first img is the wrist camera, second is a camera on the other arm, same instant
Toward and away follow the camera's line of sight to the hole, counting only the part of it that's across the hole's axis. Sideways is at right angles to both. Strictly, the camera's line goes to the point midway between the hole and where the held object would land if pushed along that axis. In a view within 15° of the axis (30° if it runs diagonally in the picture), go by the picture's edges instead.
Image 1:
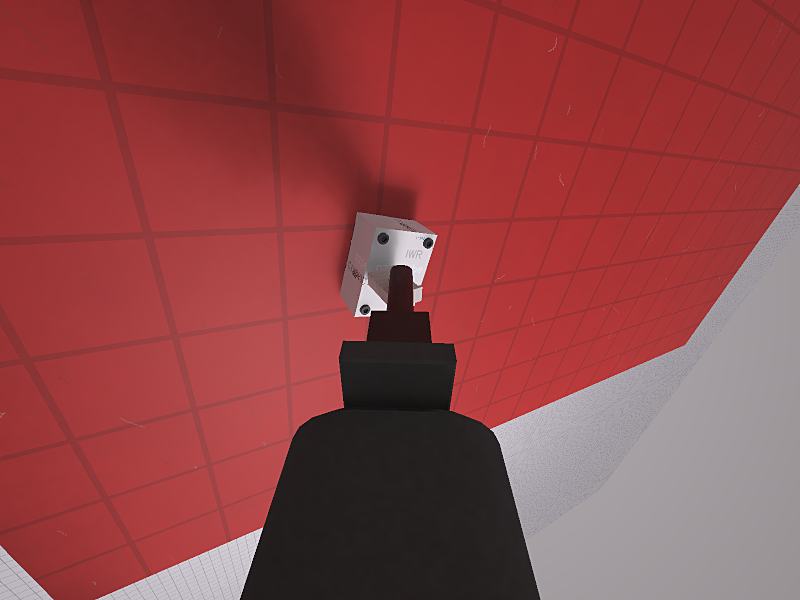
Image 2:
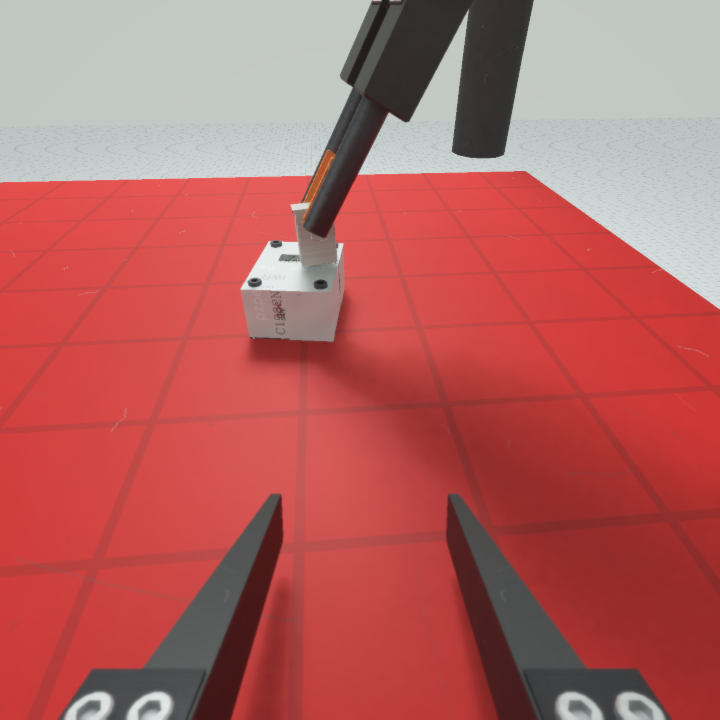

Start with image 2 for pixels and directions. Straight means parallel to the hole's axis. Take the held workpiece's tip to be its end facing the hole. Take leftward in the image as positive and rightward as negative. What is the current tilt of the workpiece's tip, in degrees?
-3°
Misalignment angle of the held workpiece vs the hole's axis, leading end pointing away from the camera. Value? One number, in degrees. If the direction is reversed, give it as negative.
-1
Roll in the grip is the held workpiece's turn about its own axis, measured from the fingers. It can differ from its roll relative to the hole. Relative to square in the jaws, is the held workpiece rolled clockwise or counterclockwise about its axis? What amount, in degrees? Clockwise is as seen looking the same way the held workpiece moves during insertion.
counterclockwise, 2 degrees
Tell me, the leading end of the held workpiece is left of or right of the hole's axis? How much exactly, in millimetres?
right, 11 mm
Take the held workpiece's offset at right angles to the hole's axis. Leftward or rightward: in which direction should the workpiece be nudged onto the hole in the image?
Leftward
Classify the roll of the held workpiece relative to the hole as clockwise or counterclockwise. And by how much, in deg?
counterclockwise, 18 degrees
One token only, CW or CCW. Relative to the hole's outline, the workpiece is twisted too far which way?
CCW
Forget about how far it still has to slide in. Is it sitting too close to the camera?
Yes
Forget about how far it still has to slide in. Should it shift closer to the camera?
No
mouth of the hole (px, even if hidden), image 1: (394, 286)
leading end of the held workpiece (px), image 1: (381, 274)
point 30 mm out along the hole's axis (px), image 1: (419, 312)
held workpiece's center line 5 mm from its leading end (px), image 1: (385, 278)
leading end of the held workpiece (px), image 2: (319, 261)
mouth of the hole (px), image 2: (296, 258)
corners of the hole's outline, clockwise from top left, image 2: (281, 254), (315, 255), (312, 262), (277, 261)
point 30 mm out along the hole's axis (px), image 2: (291, 199)
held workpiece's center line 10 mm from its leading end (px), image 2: (316, 242)
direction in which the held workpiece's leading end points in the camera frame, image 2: [0.05, 0.80, 0.60]
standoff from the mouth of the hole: 3 mm
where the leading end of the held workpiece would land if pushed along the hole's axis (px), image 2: (319, 266)
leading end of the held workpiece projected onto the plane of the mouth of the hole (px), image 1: (379, 272)
